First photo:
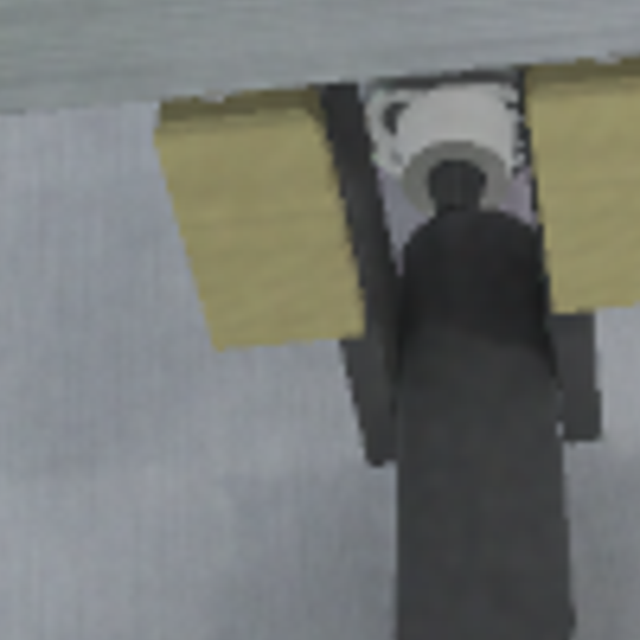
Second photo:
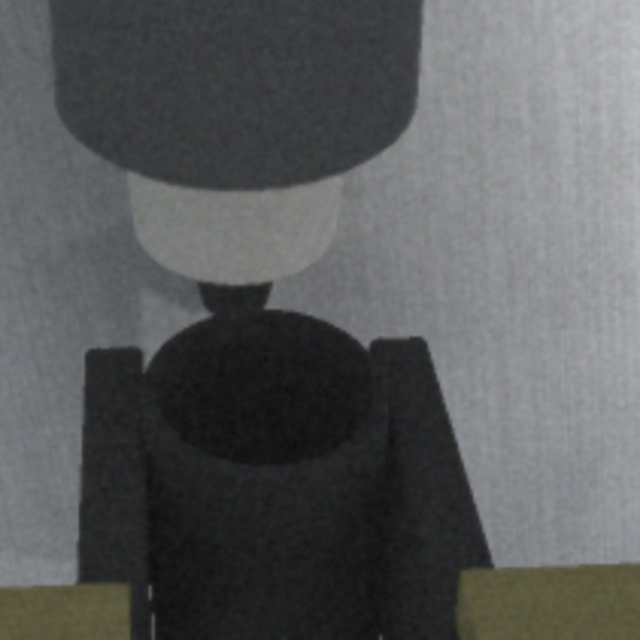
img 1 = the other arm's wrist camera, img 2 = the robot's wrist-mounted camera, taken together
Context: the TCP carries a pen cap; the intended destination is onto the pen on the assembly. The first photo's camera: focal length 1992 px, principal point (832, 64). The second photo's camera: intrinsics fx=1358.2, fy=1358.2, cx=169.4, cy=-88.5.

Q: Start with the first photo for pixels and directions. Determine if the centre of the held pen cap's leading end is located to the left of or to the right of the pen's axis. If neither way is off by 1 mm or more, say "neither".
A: Right
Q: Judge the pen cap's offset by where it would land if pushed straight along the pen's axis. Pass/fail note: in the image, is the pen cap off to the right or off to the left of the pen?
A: Off to the right
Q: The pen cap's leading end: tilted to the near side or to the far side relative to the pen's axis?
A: Far side
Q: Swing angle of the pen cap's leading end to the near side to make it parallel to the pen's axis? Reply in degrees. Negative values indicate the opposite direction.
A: 2
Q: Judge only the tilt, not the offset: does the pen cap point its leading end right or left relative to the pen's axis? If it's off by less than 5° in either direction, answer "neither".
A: neither
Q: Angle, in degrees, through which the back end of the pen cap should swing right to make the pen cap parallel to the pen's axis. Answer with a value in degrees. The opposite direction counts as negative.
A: -1
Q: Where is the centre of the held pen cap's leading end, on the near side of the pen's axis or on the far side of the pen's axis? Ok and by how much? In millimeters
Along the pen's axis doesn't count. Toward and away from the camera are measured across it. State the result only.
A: 0.0 mm
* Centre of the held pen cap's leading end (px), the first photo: (474, 261)
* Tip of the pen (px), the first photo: (456, 217)
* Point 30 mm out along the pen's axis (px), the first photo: (456, 409)
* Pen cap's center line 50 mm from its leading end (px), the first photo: (485, 615)
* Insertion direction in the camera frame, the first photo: [-0.15, -0.62, 0.77]
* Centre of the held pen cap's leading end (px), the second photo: (264, 384)
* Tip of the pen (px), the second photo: (234, 298)
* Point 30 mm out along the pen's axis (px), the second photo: (234, 623)
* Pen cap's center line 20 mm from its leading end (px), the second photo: (266, 601)
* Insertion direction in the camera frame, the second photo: [-0.02, -0.92, -0.39]
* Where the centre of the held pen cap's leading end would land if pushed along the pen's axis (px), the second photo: (265, 295)
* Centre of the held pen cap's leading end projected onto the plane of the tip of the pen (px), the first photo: (473, 216)
